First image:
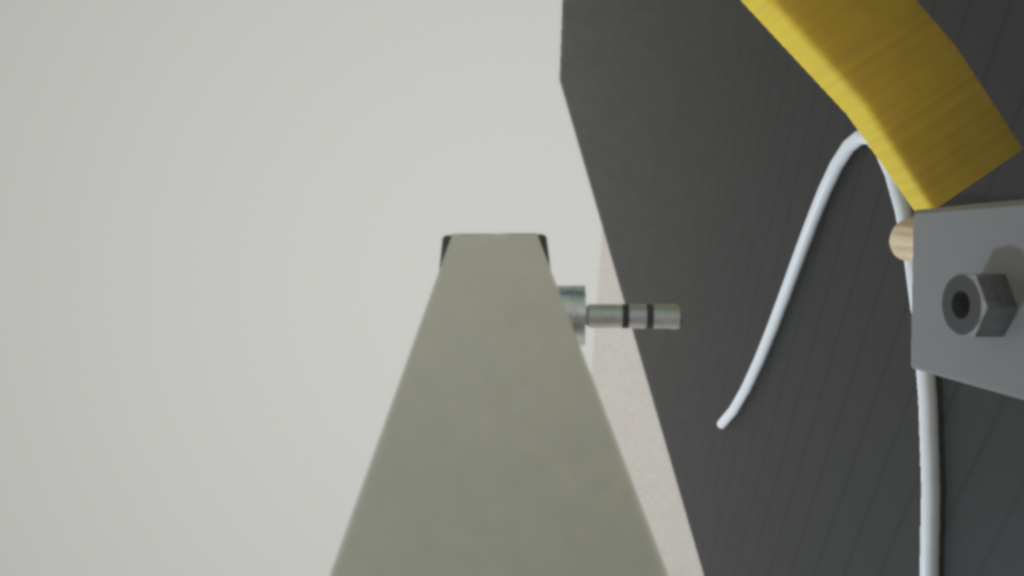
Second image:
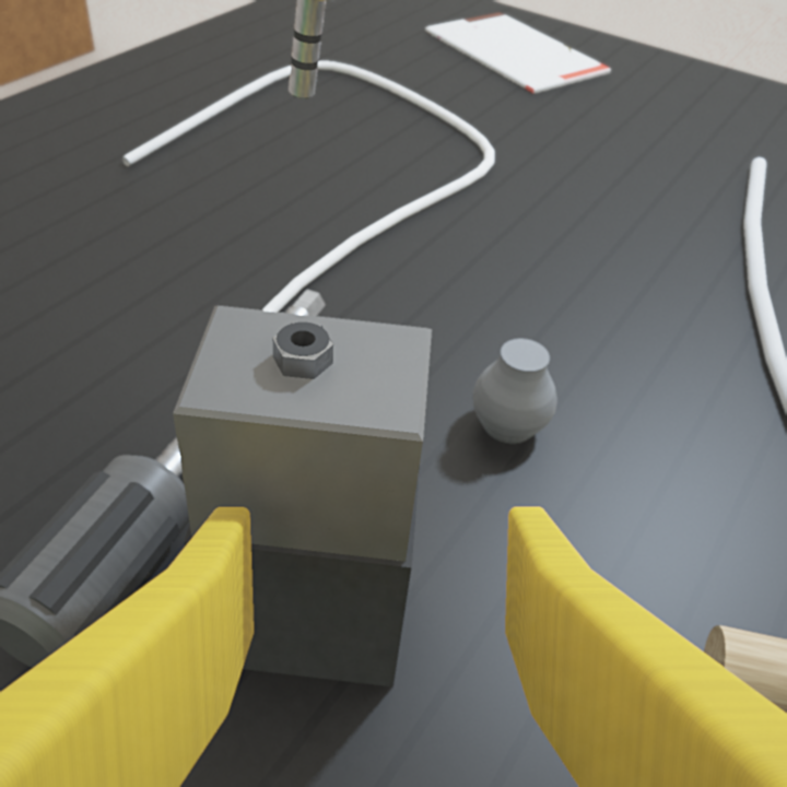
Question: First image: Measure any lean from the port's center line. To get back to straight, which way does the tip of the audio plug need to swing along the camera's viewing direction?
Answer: Away from the camera

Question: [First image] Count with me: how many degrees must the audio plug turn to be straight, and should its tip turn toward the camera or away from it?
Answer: 6 degrees, away from the camera.

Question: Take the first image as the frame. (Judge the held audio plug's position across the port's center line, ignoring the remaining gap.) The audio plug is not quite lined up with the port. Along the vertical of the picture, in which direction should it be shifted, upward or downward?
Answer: Upward
